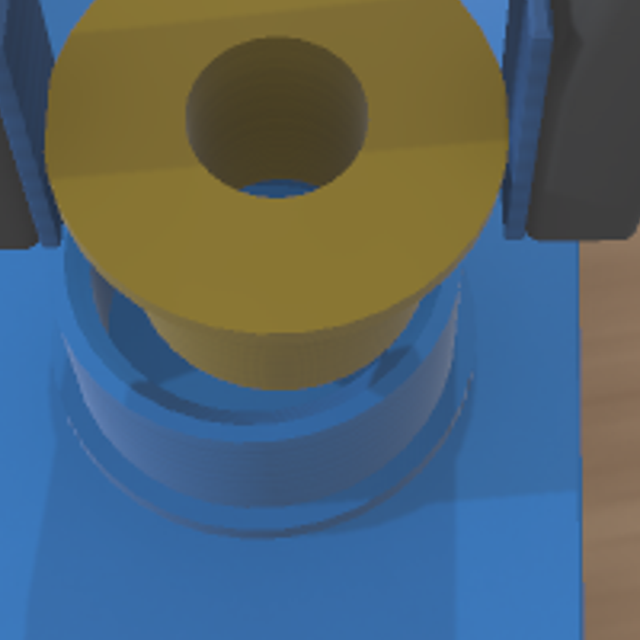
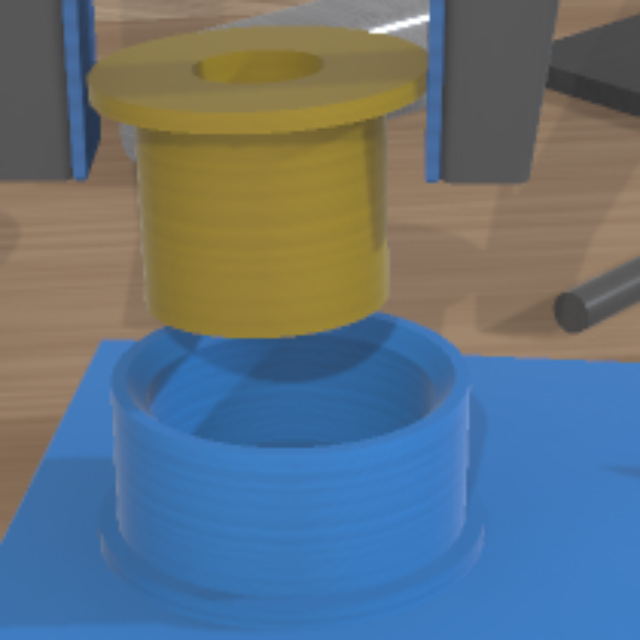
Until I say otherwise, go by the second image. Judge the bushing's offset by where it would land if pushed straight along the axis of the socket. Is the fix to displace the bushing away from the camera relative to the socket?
No
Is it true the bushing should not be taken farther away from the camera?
Yes
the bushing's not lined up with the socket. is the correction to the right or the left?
to the right
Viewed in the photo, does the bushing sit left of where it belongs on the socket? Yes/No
Yes
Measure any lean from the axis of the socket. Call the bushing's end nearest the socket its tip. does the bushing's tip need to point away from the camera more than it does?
yes
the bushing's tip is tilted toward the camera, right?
yes
